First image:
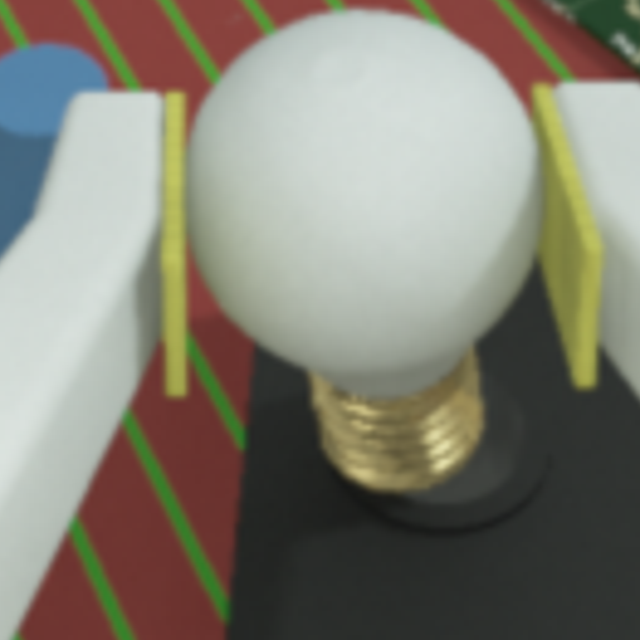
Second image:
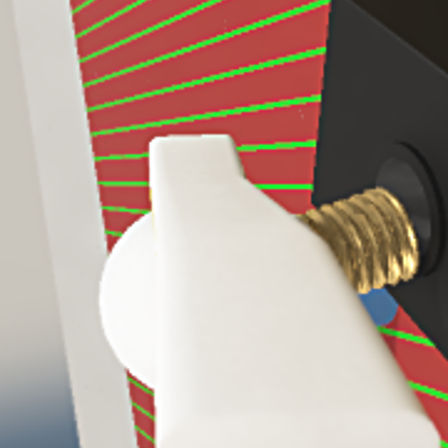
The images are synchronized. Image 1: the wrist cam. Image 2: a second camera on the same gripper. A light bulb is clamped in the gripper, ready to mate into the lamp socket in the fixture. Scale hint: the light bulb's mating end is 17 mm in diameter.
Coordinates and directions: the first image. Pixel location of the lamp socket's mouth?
(437,427)
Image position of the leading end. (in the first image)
(402,425)
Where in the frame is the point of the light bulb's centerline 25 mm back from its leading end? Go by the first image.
(376,274)
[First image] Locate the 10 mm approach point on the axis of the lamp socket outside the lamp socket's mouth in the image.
(442,367)
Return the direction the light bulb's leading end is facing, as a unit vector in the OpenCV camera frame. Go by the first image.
[0.17, 0.75, 0.64]
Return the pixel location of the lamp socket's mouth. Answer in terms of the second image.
(401,210)
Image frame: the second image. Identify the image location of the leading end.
(395,231)
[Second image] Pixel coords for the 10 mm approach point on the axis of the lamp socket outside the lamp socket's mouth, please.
(349,219)
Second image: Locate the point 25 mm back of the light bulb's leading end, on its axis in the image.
(265,276)
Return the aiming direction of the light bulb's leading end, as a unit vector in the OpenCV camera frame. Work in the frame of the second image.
[0.94, -0.28, 0.21]
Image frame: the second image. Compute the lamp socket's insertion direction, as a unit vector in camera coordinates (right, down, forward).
[0.96, -0.15, 0.25]
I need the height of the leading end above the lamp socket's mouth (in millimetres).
1.3
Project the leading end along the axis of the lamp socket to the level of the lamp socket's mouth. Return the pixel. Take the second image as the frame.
(401,230)
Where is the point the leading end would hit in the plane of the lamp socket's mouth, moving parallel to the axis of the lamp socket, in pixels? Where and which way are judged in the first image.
(401,432)
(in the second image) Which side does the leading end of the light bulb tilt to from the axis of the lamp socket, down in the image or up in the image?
up
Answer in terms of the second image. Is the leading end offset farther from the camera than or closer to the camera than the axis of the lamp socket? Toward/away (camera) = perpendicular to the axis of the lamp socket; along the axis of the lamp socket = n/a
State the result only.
farther
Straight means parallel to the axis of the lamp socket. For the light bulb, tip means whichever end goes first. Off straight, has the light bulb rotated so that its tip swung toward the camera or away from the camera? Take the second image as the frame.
Toward the camera
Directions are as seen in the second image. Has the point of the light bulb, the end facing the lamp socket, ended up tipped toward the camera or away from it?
Toward the camera
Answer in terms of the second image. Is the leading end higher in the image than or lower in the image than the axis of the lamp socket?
lower
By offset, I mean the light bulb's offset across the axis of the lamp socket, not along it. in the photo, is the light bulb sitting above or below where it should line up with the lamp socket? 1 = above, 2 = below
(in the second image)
2
